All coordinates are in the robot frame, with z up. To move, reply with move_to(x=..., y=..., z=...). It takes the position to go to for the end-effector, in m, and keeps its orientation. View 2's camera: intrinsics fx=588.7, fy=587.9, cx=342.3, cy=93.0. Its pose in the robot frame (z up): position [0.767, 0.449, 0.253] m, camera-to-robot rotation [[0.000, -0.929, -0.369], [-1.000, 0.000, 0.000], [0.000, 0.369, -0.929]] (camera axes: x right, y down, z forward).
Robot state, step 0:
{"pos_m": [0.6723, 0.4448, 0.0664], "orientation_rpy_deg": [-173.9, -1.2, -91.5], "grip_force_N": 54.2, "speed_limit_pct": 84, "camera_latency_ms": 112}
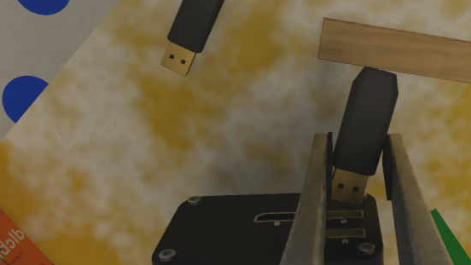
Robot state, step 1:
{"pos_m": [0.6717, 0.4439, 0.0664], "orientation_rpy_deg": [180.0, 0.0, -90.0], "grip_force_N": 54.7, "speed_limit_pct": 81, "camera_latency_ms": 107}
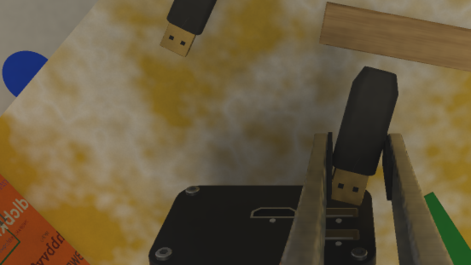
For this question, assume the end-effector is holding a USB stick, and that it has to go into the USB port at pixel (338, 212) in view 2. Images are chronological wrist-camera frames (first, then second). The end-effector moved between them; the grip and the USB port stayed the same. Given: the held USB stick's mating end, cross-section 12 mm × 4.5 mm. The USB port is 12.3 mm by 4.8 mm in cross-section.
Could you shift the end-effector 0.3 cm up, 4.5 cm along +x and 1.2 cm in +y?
move_to(x=0.7167, y=0.4559, z=0.0694)
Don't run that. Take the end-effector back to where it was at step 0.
move_to(x=0.6723, y=0.4448, z=0.0664)
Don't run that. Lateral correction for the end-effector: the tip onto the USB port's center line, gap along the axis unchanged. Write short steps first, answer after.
Now at [0.6717, 0.4439, 0.0664]
Move by [0.0000, 0.0017, 0.0029]
x: 0.6717 + 0.0000 = 0.6717
y: 0.4439 + 0.0017 = 0.4456
z: 0.0664 + 0.0029 = 0.0693
Answer: move_to(x=0.6717, y=0.4456, z=0.0693)
